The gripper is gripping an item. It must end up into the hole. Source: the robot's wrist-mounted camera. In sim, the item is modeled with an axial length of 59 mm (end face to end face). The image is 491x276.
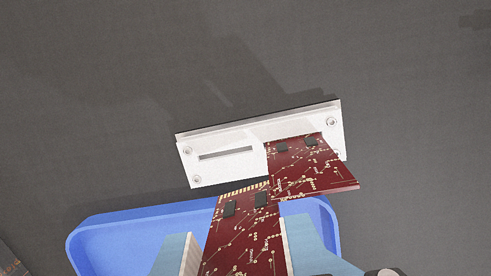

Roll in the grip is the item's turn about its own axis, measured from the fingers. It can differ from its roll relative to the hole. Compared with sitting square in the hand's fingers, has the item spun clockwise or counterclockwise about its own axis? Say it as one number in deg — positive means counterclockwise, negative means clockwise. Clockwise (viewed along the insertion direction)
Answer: 9
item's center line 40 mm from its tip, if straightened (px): (241, 251)
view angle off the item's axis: 30°
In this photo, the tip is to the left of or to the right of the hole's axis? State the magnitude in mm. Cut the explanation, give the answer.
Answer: right, 14.0 mm
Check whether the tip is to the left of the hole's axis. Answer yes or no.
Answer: no
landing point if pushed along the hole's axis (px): (247, 170)
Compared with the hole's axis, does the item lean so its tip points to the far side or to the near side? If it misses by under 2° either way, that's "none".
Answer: none
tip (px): (246, 188)
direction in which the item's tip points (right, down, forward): [0.06, -0.32, 0.95]
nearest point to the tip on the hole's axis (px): (219, 170)
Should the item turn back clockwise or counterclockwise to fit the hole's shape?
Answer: clockwise
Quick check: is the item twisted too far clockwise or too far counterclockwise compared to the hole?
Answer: counterclockwise
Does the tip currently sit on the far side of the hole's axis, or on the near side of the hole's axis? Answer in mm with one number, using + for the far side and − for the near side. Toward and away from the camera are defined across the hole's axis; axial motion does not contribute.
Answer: 7.0
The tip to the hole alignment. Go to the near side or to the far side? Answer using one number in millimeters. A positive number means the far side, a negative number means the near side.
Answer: -7.0
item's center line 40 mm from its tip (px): (241, 251)
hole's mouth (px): (224, 154)
